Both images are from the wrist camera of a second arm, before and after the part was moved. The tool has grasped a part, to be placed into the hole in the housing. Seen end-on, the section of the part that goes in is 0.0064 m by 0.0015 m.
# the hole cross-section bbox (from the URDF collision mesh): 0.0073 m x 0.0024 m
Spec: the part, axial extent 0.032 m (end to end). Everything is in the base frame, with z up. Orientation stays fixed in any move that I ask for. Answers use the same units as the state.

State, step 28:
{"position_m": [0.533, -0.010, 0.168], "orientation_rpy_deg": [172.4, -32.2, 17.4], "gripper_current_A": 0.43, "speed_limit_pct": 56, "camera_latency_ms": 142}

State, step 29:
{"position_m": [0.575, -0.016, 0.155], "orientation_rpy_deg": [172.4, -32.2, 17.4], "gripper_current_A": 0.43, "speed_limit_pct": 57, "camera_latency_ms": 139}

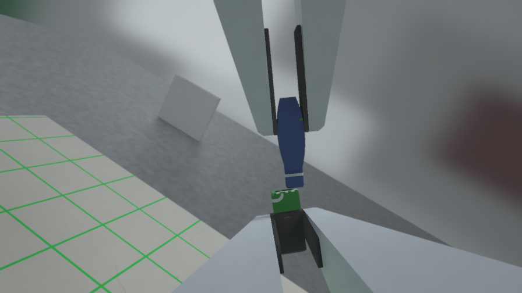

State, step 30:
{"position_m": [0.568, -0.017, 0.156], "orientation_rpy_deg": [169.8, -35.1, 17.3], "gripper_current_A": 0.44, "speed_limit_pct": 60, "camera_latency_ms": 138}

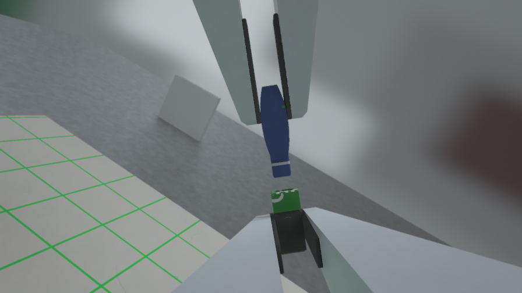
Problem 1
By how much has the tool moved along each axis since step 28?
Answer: [0.035, -0.007, -0.012]
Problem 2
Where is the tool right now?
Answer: [0.568, -0.017, 0.156]
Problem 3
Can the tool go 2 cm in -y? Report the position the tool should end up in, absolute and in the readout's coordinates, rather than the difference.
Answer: [0.568, -0.037, 0.156]
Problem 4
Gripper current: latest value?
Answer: 0.44 A
